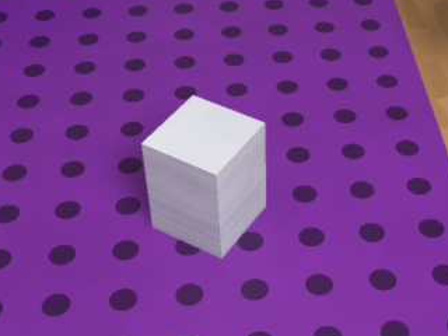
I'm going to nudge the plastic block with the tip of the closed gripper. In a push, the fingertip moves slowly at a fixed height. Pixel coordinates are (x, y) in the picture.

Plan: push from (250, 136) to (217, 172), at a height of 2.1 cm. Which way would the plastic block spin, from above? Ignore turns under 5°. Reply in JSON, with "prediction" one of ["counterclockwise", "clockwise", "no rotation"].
{"prediction": "no rotation"}
